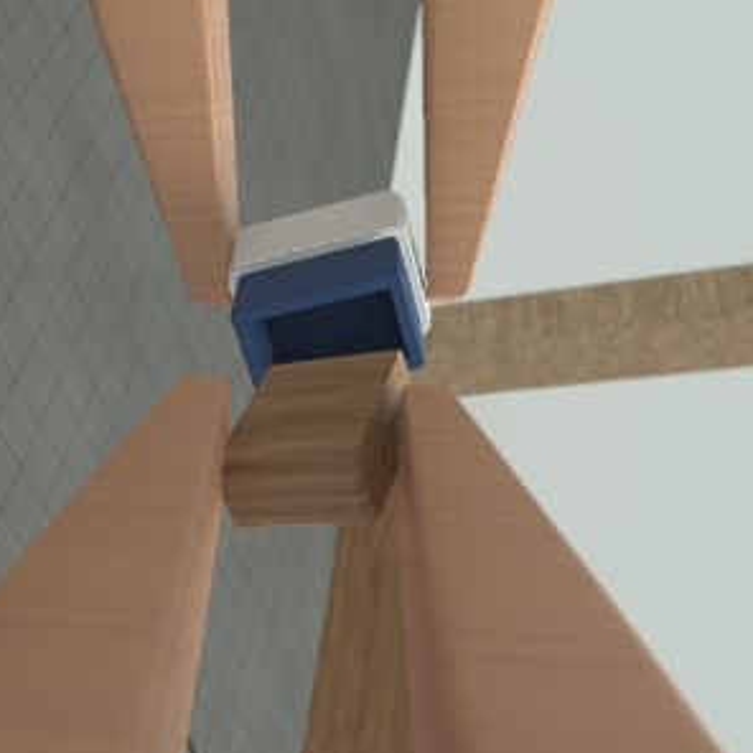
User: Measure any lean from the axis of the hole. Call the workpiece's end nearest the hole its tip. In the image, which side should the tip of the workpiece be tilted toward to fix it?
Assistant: Left

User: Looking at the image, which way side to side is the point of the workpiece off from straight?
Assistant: Right

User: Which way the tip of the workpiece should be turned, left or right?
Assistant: It should be turned to the left.

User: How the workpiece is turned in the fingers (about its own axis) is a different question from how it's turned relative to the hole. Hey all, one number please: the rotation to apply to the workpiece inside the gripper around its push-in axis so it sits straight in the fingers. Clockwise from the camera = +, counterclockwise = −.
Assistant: 20.2°

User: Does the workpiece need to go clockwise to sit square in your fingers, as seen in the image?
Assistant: Yes

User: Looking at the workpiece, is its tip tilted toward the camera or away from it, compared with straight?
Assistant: toward

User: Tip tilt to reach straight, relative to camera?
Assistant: 4.5° away from the camera.

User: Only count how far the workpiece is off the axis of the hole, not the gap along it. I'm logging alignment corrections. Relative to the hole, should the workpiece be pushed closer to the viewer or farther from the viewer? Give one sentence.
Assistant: It should be pushed closer to the viewer.

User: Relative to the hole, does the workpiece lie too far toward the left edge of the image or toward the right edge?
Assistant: It lies too far toward the right edge.

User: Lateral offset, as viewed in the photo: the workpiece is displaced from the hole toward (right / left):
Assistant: Right
